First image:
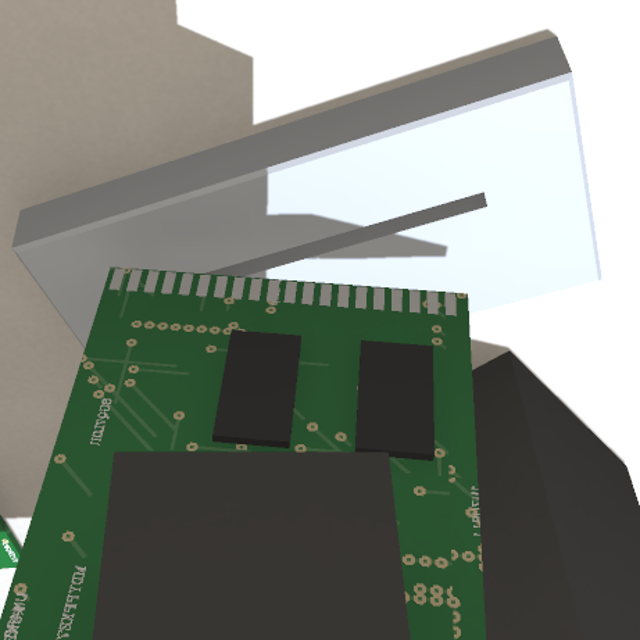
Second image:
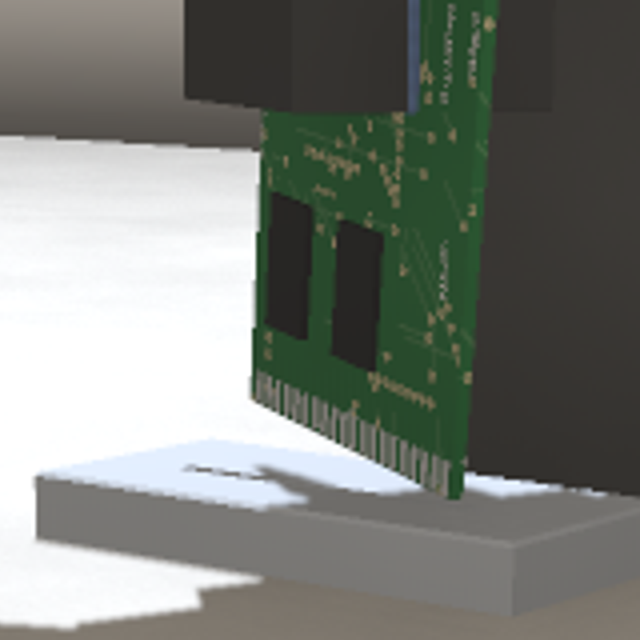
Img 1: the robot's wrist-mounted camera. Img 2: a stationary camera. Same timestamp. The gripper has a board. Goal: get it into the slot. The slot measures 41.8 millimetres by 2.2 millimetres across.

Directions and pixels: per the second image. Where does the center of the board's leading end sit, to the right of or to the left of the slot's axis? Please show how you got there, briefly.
Leading end at (351, 448), slot at (330, 488)
Gap along the axis ≈ 4.8 mm
Pushed straight in, it lands at (351, 491)
Its miss has a component of 21.0 px to the right
Scale that way ≈ 9.15 px/mm
Offset = 21.0 / 9.15 = 2.3 mm
Answer: Right
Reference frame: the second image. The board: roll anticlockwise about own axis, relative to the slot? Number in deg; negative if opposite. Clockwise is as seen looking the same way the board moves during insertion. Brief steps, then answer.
Across its leading end, its midline runs from (345, 448) to (357, 447)
Matched to the slot, that would run from (347, 449) to (356, 446)
So it's rolled about 20° clockwise
Answer: -20
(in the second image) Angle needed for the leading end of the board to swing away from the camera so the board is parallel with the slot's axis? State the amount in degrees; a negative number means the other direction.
-6
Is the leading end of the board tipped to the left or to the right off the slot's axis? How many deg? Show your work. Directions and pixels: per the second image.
Leading end at (351, 448)
30 mm back along its center line: (366, 174)
If it were straight, that would be at (350, 169)
The difference has a component of 16.3 px to the right
At about 9.49 px/mm, that's 16.3 / 9.49 = 1.7 mm
Its rear end leans asin(1.7 / 30) = 3° that way, so its leading end points to the left
Answer: 3° left
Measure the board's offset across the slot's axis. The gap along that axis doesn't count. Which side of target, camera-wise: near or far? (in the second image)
Near.
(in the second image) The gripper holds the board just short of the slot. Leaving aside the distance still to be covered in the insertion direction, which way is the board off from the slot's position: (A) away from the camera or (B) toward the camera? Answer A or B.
B
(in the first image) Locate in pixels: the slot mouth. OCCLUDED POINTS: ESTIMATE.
(309, 250)
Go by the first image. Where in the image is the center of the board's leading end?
(286, 284)
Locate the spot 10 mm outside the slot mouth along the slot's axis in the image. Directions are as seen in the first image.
(313, 309)
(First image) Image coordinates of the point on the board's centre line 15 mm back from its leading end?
(274, 379)
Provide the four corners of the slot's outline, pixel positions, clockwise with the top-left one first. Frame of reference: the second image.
(178, 468), (191, 465), (492, 509), (480, 512)
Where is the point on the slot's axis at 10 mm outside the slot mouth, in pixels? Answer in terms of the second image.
(330, 398)
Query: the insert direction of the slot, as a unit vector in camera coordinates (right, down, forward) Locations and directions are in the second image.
[-0.03, 0.96, 0.27]
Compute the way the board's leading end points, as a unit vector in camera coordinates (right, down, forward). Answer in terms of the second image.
[-0.10, 0.93, 0.36]
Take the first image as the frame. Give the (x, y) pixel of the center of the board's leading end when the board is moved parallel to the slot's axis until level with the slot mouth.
(285, 256)
